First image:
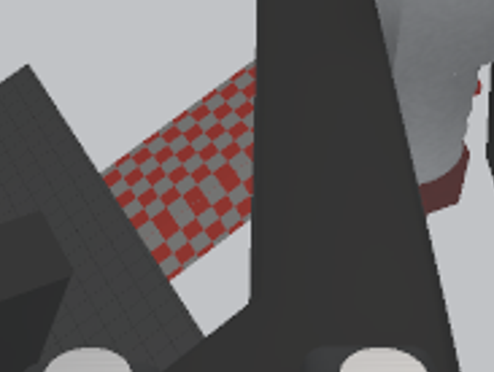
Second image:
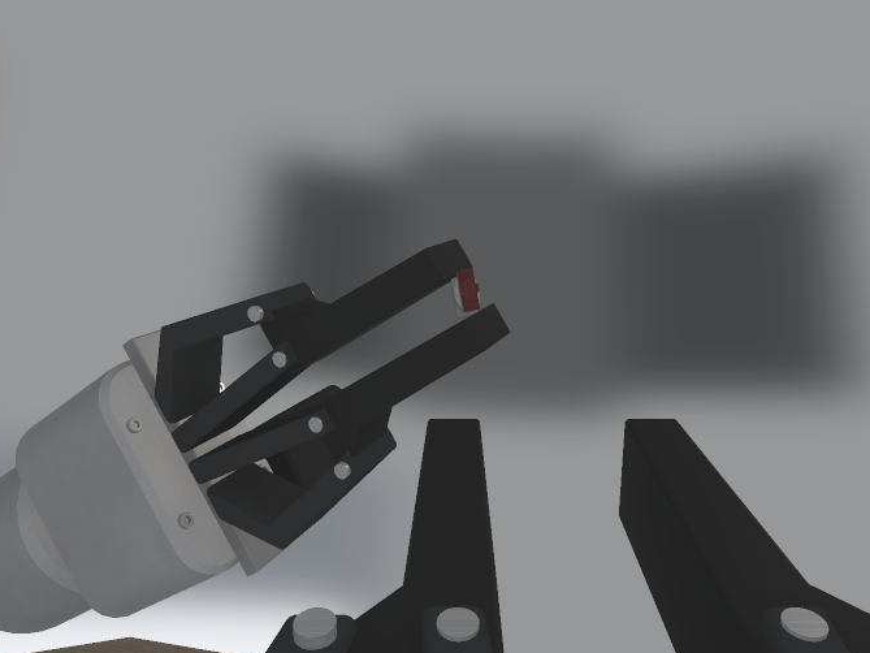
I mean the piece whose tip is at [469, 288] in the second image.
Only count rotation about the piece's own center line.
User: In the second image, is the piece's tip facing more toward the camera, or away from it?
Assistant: toward
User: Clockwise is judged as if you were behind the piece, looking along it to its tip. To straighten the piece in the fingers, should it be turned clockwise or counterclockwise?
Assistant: clockwise
